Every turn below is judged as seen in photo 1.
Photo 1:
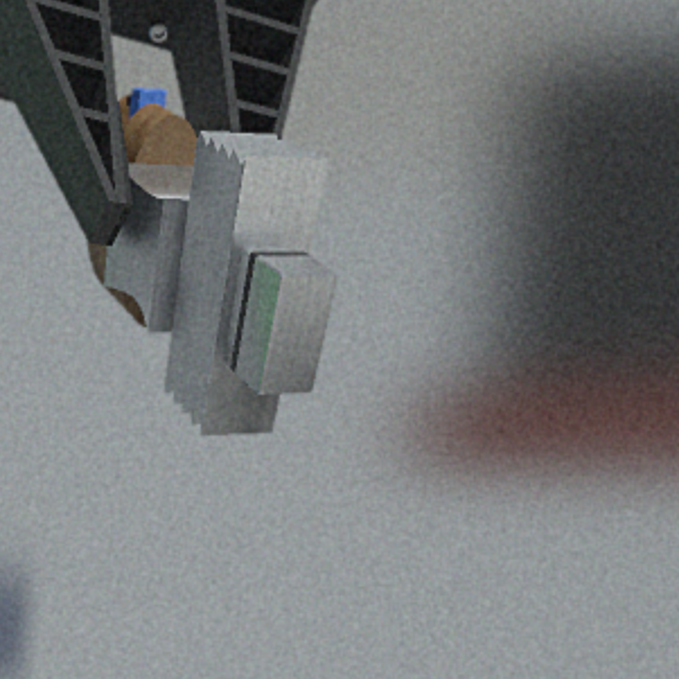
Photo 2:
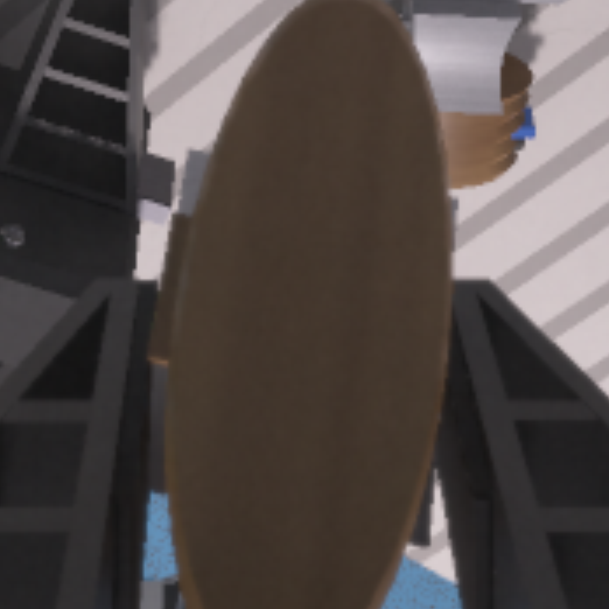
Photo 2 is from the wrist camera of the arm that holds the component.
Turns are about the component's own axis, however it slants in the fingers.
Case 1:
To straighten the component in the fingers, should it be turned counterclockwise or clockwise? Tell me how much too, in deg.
Clockwise, 9°
